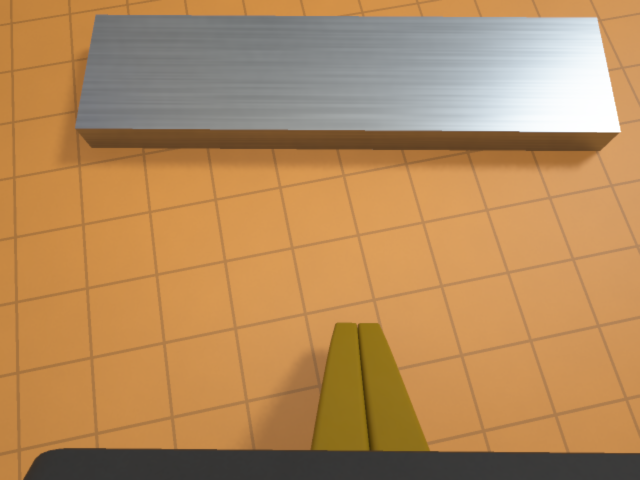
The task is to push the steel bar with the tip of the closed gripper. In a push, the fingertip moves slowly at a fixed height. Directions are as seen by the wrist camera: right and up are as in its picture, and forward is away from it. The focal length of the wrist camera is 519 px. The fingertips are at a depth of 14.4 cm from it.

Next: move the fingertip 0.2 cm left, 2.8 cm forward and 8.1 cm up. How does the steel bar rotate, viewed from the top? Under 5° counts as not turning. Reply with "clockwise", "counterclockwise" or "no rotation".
no rotation
